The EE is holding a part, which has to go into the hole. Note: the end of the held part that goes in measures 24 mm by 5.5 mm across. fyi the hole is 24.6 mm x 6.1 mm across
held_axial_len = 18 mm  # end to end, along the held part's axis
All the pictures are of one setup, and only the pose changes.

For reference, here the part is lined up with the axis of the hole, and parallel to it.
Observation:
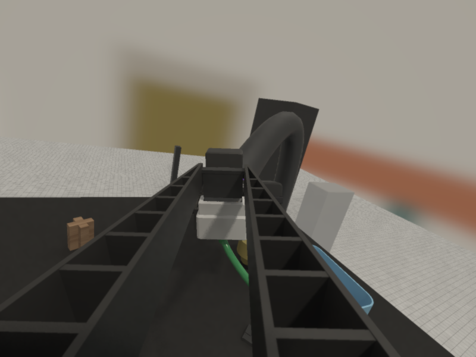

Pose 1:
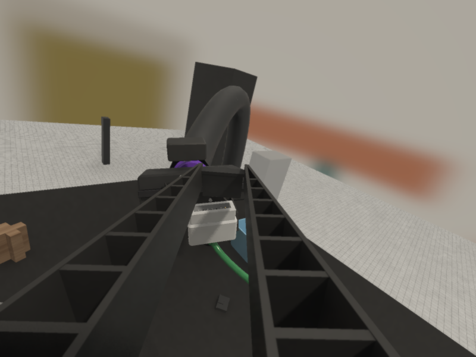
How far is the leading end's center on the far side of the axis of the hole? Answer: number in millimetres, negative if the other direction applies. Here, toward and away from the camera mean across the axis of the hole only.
-0.7

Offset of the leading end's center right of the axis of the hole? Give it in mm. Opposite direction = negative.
+6.1

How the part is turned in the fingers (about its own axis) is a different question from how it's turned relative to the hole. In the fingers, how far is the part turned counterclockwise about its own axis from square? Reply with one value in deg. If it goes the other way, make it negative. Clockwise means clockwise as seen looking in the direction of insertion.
0
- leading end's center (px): [221, 195]
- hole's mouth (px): [212, 207]

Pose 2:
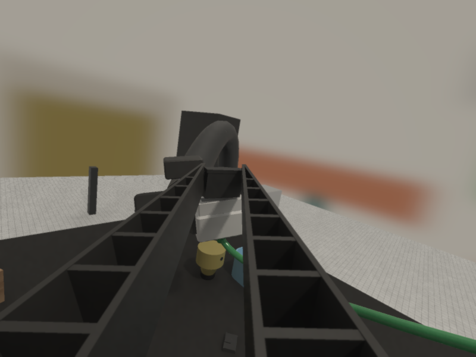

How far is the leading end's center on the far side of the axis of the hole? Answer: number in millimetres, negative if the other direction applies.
-2.7

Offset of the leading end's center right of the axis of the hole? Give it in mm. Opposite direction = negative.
+0.7

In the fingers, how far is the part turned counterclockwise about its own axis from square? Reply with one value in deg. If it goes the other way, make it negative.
+29
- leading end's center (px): [221, 196]
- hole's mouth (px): [220, 197]

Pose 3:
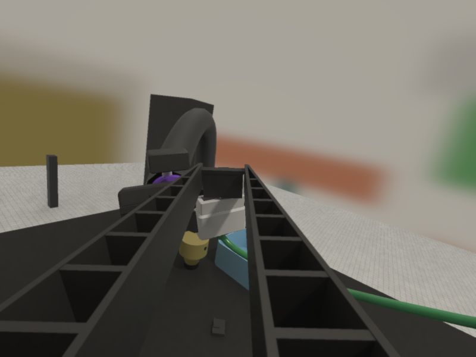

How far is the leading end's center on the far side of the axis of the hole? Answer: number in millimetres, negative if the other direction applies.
-3.3

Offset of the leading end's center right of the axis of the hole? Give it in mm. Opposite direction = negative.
+1.7

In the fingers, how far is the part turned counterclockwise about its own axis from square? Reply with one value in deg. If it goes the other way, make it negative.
0
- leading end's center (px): [223, 196]
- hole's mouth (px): [220, 195]

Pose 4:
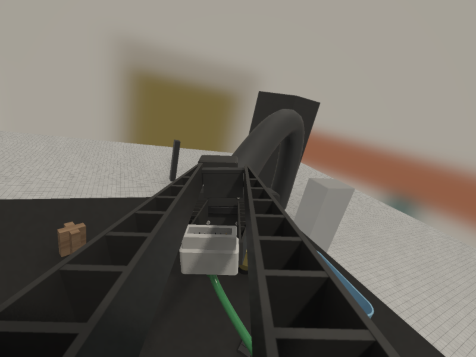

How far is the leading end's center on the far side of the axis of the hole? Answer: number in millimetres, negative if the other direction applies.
+19.5

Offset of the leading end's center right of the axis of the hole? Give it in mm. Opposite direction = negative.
+8.0

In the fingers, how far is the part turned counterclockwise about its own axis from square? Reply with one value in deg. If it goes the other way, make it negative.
+4
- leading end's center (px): [223, 196]
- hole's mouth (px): [210, 230]
